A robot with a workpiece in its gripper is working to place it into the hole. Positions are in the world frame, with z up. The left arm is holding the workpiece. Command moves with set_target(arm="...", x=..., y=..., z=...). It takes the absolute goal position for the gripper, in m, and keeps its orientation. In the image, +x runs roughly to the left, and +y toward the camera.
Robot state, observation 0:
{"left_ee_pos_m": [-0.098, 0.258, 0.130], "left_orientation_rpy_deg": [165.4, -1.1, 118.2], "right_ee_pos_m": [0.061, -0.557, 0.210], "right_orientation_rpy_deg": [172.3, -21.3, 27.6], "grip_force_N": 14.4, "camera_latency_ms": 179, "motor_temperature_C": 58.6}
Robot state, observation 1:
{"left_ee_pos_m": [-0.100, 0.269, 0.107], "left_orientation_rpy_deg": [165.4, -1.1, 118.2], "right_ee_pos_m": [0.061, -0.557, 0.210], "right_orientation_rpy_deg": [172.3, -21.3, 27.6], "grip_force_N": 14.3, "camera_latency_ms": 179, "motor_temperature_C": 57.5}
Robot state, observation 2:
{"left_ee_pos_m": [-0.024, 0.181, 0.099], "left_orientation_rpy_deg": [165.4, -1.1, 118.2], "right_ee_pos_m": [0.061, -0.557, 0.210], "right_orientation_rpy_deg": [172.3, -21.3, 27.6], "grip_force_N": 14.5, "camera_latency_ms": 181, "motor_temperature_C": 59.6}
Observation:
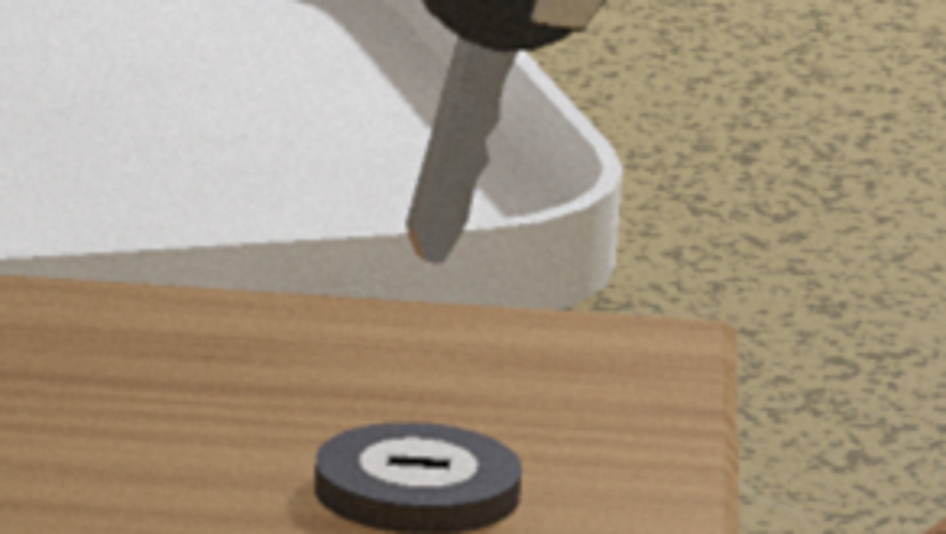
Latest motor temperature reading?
59.6 C

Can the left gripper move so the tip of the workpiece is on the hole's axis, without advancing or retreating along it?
set_target(arm="left", x=-0.024, y=0.178, z=0.099)

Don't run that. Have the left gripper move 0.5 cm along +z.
set_target(arm="left", x=-0.024, y=0.181, z=0.104)

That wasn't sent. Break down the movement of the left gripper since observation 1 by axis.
[0.076, -0.088, -0.008]
